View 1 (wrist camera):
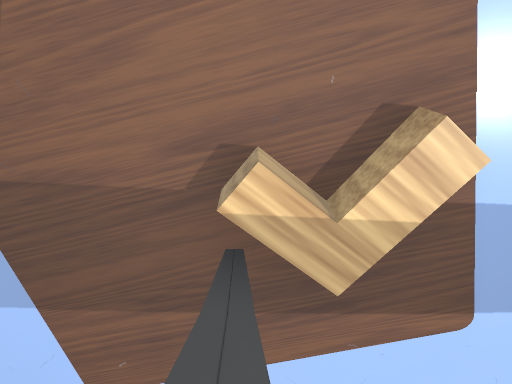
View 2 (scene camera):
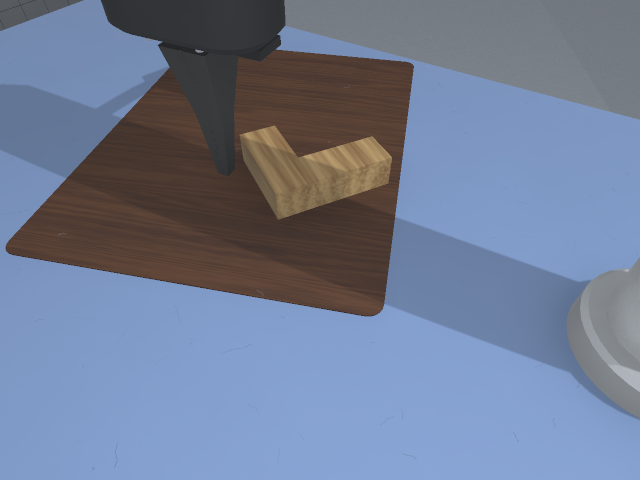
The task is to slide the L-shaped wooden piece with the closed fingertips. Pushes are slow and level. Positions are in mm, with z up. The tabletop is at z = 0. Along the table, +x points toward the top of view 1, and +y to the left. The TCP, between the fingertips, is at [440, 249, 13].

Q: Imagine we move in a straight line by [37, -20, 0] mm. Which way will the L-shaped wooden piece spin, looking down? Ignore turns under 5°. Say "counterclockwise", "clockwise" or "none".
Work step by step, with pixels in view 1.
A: The push goes from [234, 255] to [275, 189].
In view 1, it goes mostly up.
The center of mass is at [343, 204].
The push's line passes left of the center of mass.
Pushing up, left of the center of mass, turns it clockwise.
Answer: clockwise

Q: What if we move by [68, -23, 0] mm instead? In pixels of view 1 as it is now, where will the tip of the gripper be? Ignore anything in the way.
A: [284, 124]
